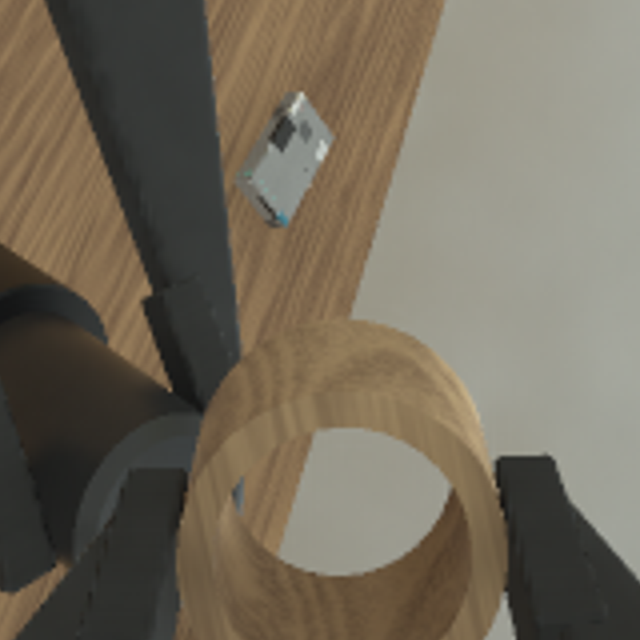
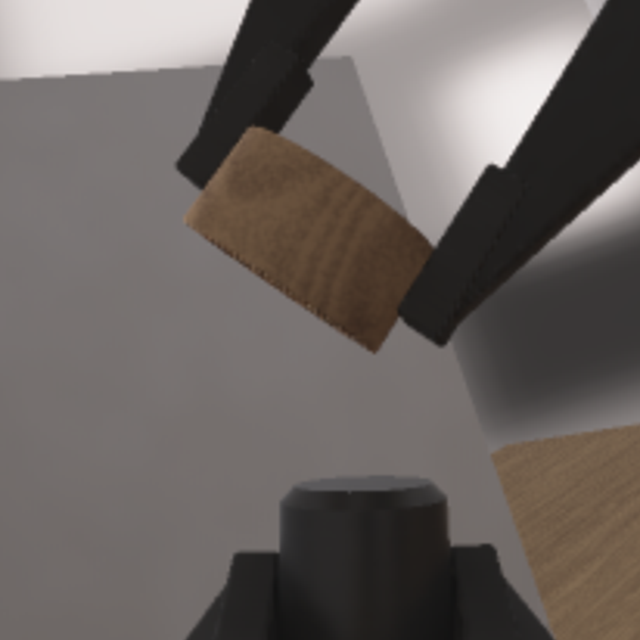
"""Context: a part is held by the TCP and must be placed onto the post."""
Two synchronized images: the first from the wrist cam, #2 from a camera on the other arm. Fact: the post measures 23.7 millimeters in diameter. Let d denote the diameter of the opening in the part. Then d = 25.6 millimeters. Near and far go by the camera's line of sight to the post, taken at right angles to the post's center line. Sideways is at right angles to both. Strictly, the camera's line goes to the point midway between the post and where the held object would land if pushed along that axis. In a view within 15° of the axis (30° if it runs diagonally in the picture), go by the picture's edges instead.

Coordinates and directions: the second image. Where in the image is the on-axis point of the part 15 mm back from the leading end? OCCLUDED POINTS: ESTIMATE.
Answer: (338, 198)

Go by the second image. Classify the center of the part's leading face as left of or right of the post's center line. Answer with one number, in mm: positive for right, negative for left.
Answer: -12

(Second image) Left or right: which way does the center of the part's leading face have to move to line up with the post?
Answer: right

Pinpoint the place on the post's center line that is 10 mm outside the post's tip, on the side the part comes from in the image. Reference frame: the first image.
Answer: (207, 555)

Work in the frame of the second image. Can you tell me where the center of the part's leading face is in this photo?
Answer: (277, 287)

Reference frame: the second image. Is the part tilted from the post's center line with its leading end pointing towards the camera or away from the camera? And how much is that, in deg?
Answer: away, 2.6 deg

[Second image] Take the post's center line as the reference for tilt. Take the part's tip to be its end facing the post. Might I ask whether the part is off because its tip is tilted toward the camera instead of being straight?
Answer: No

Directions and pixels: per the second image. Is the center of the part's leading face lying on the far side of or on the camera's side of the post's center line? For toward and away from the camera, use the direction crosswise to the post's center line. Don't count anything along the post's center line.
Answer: camera's side

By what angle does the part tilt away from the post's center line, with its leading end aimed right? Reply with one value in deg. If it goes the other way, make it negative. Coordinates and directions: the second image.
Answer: -34.5

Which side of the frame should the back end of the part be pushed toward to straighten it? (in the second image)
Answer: Left

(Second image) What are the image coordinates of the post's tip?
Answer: (363, 483)

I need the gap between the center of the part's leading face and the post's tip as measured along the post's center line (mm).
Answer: 26 mm

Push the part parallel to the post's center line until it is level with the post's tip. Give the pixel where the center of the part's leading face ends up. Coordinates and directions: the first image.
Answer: (228, 389)

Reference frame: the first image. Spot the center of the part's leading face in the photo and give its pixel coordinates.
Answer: (341, 462)

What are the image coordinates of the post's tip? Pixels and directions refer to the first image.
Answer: (170, 521)

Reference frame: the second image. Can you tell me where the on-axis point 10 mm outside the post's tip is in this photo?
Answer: (362, 407)

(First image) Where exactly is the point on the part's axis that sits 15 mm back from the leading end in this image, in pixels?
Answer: (342, 552)

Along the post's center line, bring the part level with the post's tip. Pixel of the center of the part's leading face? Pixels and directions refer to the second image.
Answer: (274, 495)
